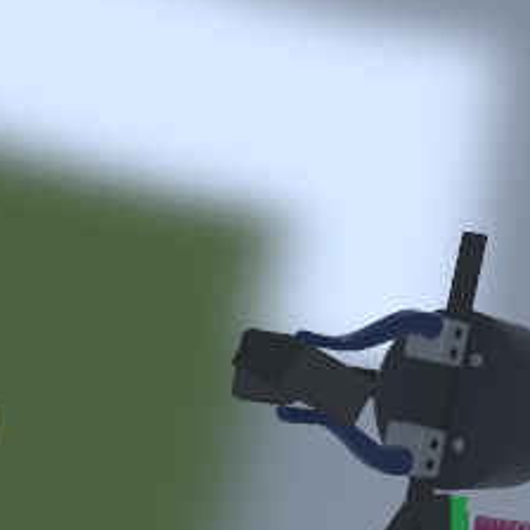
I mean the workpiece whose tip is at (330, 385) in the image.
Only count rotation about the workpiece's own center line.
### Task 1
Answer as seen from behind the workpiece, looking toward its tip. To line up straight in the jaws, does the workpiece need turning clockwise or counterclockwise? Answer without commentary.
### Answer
clockwise
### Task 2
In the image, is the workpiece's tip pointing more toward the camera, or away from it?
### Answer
toward
